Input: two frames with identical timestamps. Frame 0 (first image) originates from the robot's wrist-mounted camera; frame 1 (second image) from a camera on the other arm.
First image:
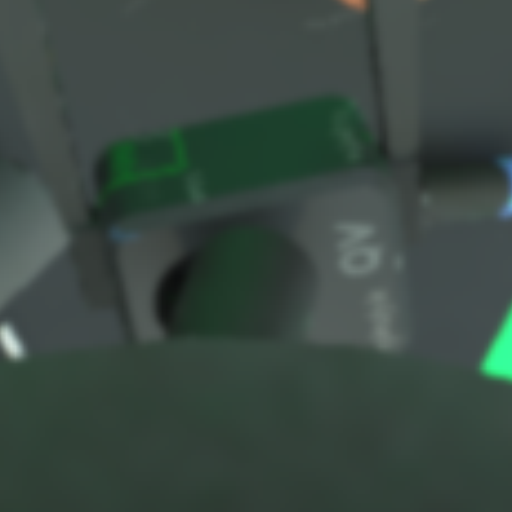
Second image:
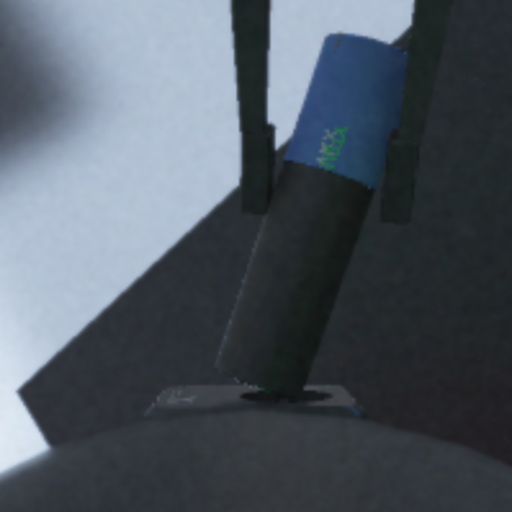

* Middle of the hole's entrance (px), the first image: (218, 299)
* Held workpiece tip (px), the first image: (256, 278)
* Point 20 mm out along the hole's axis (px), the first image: (237, 381)
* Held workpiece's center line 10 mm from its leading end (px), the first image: (242, 318)
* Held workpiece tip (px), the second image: (257, 381)
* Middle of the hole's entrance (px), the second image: (286, 395)
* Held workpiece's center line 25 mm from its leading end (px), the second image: (299, 260)
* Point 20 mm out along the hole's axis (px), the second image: (286, 297)
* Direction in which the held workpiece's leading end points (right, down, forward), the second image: [-0.31, 0.93, 0.19]
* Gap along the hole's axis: 4 mm
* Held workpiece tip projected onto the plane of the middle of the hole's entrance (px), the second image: (257, 399)
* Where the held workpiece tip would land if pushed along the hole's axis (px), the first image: (252, 264)

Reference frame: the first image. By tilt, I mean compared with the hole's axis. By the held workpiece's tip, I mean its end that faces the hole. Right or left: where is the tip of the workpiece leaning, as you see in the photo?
right

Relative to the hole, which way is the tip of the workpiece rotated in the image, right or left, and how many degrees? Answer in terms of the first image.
Right, 19 degrees

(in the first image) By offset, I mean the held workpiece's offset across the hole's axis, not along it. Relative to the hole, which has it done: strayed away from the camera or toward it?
toward

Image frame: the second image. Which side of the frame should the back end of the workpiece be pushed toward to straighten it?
Left

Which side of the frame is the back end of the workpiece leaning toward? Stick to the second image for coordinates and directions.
Right
